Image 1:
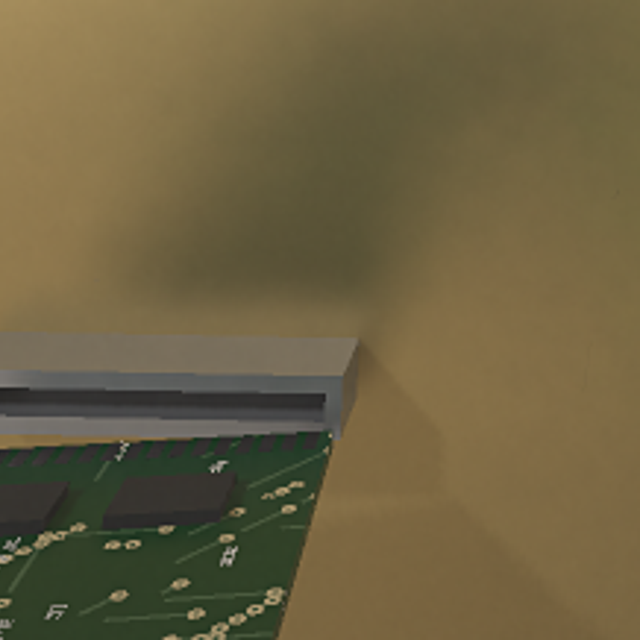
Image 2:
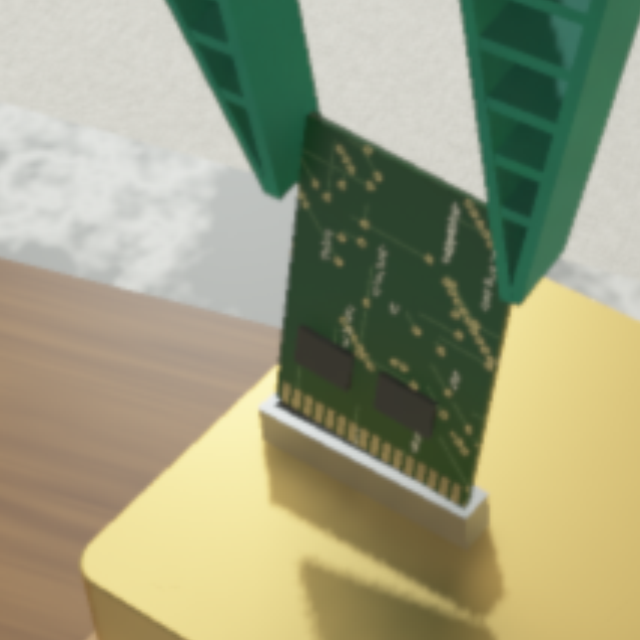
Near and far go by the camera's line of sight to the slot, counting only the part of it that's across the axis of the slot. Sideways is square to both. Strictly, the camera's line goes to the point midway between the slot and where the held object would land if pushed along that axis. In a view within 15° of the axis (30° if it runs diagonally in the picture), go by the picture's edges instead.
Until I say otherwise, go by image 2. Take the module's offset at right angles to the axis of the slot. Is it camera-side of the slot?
Yes.

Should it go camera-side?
No.

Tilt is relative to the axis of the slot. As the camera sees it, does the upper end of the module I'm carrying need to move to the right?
No

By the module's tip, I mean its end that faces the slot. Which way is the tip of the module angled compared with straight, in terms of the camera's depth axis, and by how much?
Toward the camera, 2°
